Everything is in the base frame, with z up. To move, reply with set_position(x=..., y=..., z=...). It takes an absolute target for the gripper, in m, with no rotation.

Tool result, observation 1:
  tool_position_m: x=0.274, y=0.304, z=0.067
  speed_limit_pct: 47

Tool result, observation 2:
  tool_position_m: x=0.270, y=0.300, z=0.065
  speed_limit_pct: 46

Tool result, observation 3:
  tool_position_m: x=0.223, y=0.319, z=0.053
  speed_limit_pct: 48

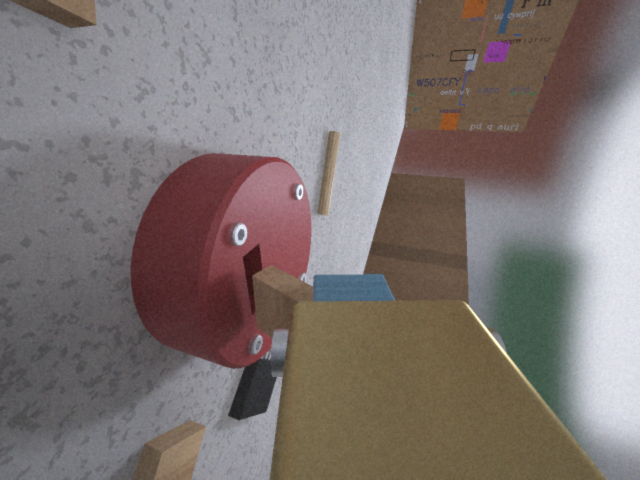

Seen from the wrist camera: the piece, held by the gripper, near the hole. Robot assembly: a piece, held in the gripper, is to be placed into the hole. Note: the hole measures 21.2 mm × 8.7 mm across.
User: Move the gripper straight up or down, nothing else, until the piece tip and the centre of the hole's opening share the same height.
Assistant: set_position(x=0.223, y=0.319, z=0.048)
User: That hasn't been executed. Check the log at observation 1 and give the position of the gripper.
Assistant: x=0.274, y=0.304, z=0.067
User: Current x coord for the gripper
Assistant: 0.223 m
